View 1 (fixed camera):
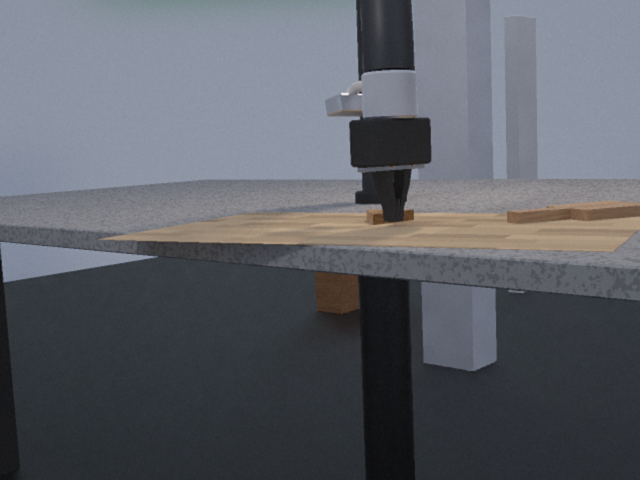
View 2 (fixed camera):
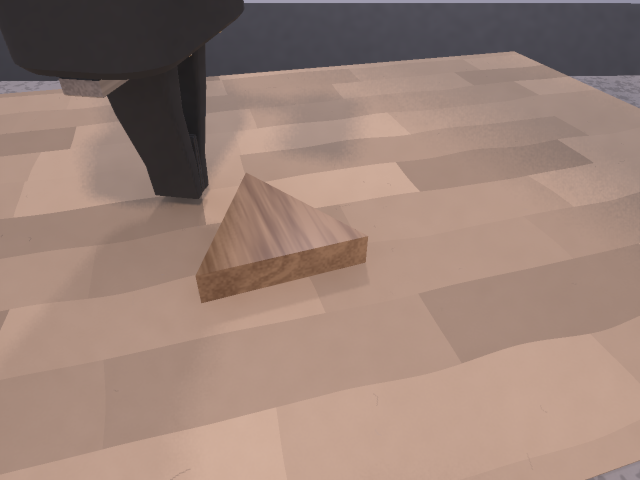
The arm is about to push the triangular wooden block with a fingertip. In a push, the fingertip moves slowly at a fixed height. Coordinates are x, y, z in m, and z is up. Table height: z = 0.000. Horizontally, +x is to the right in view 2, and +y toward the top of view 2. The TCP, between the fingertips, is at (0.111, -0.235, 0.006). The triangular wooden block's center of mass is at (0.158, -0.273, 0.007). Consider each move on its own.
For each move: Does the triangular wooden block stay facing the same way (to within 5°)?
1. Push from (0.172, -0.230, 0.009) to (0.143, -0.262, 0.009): No
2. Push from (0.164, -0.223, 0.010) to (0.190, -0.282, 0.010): No
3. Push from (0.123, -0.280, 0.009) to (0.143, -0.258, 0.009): No
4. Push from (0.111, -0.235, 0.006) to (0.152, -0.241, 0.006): No
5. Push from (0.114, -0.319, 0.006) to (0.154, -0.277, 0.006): No
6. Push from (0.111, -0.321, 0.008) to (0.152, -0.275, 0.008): No
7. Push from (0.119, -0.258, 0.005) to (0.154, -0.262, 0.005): No
